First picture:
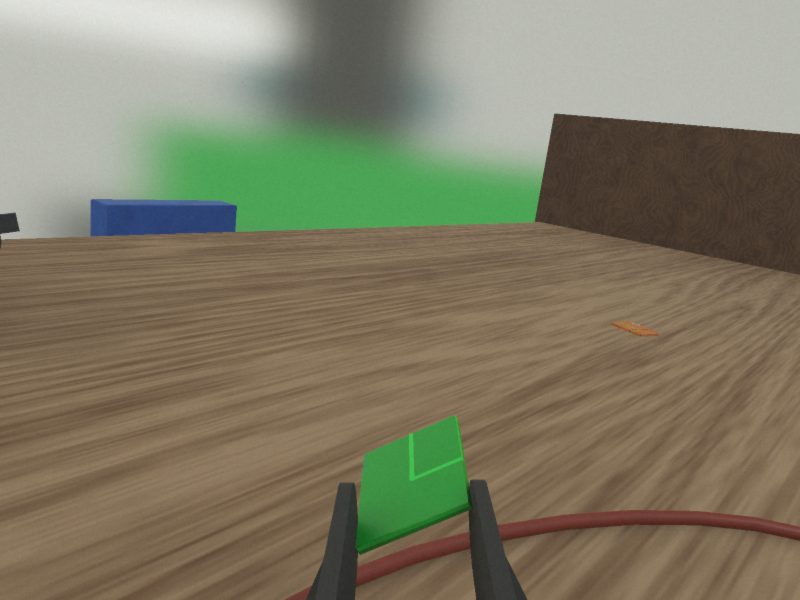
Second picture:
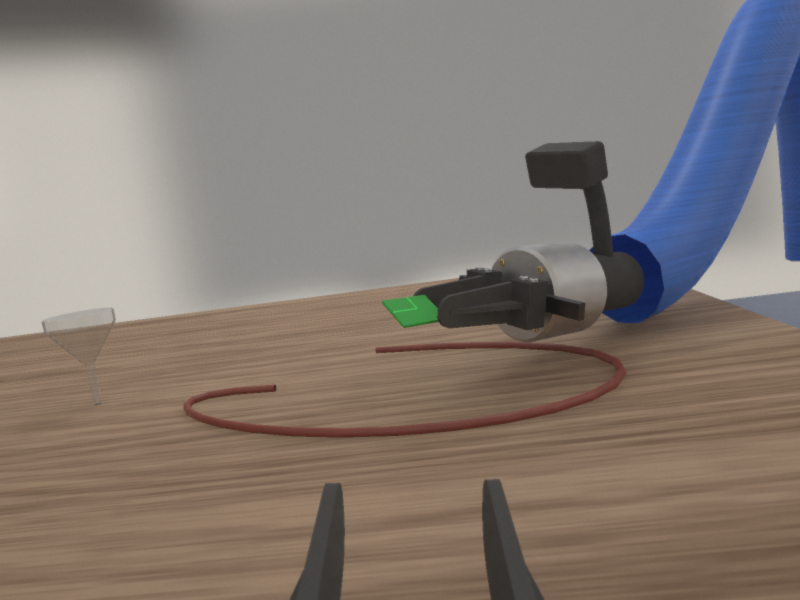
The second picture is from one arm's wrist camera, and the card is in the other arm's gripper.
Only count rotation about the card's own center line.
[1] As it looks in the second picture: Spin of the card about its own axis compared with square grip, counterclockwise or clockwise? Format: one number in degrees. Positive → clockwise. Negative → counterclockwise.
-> +25

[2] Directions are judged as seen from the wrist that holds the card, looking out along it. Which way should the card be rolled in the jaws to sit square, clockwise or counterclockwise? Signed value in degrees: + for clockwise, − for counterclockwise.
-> +25

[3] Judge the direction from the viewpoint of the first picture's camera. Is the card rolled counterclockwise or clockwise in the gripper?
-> Counterclockwise

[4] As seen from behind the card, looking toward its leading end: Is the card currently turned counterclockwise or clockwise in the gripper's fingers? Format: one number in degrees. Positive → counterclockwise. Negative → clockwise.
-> +25
